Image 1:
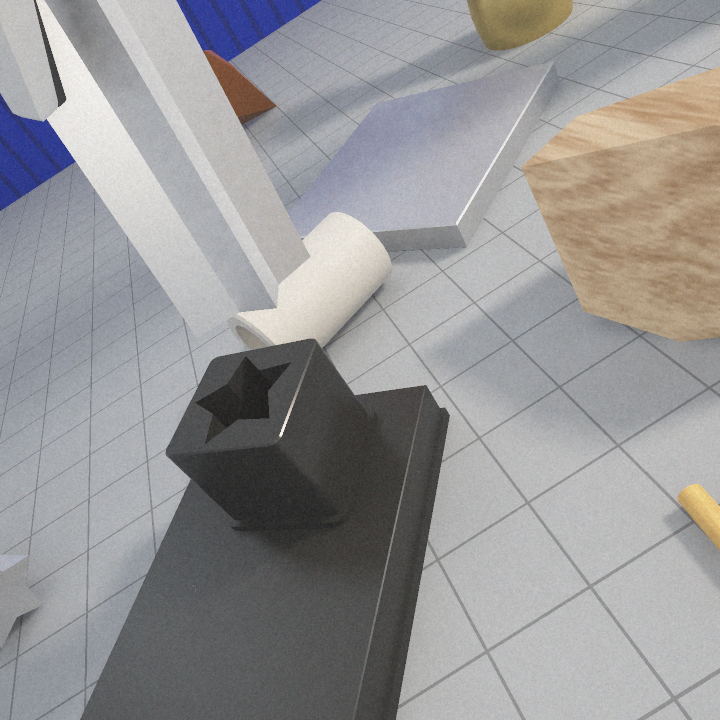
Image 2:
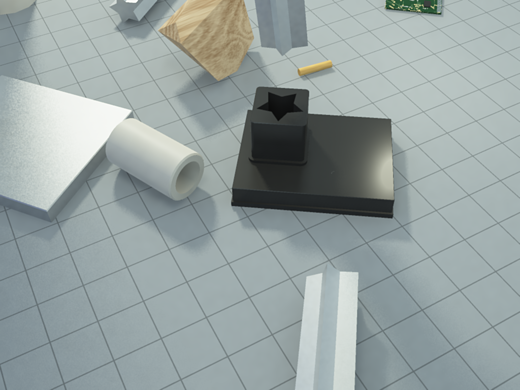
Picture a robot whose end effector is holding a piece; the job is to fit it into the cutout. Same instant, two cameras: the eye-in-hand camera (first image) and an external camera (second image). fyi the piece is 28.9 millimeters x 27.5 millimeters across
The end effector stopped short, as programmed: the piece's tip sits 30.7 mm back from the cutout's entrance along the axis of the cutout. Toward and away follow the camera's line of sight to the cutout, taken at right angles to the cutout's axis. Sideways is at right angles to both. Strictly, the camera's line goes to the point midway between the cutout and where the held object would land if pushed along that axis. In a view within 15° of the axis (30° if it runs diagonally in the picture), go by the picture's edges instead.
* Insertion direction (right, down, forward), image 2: [0.01, 0.67, 0.74]

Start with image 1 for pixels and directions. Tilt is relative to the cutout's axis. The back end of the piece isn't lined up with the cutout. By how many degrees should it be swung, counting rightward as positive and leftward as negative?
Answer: -5.4°

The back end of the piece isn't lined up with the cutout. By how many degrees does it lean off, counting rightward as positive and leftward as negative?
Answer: +5.4°
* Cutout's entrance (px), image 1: [240, 395]
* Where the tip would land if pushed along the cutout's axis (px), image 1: [316, 385]
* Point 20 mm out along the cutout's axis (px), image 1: [194, 341]
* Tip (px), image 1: [246, 291]
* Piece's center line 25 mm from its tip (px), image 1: [182, 185]

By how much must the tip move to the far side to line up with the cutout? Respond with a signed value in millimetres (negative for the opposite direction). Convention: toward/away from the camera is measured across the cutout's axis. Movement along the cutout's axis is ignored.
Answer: 16.9

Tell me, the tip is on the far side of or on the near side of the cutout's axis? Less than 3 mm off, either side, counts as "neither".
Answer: Near side

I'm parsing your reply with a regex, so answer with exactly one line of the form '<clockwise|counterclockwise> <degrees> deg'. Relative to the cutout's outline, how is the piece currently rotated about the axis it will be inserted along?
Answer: clockwise 2.3 deg

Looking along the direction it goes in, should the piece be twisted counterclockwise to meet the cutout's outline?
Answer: Yes.
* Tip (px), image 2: [285, 42]
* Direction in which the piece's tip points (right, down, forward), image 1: [0.40, 0.75, 0.53]
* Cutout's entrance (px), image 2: [280, 105]

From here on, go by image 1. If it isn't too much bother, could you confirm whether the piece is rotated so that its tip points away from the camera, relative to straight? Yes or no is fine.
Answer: No

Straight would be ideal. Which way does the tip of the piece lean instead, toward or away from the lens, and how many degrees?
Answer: Toward the lens, 3.7°
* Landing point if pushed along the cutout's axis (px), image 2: [284, 82]
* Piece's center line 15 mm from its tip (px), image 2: [283, 20]
